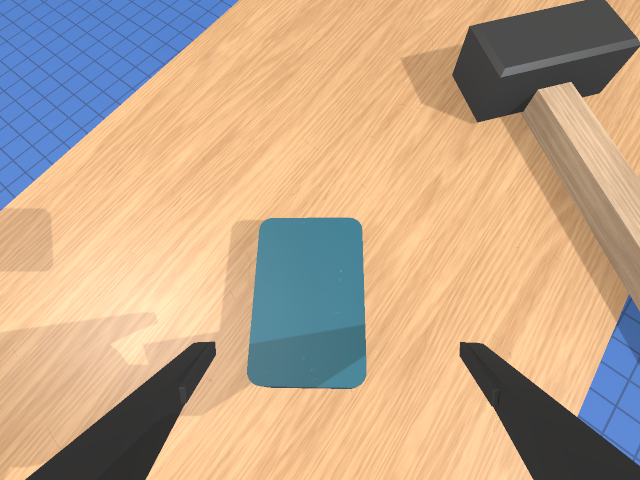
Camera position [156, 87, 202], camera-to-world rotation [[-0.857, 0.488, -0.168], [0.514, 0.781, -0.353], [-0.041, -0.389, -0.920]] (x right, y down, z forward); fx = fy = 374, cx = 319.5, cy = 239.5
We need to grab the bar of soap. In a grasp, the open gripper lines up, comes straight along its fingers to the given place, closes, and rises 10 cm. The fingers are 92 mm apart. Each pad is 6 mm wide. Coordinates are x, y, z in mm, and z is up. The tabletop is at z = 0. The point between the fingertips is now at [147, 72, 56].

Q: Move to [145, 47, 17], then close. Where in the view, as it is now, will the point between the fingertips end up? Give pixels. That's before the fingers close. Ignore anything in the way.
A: [312, 310]

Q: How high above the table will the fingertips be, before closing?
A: 17 mm

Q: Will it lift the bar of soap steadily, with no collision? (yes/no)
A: yes
